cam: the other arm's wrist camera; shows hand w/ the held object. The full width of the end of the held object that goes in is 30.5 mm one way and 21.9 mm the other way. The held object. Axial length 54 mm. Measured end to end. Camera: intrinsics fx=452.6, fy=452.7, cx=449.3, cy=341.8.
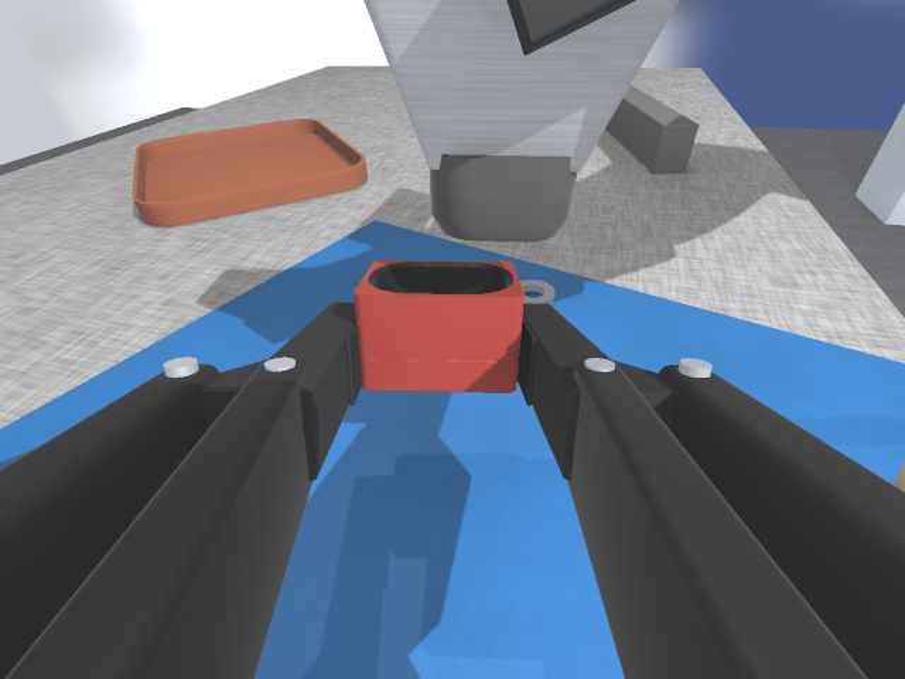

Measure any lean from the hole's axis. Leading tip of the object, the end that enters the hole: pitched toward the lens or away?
Away

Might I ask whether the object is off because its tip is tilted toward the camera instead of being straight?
No

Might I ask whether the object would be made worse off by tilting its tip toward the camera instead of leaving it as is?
No

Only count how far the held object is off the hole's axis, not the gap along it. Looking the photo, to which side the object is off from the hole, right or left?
Right

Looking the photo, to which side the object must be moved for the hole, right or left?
Left

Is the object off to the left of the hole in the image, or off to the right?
It's off to the right.
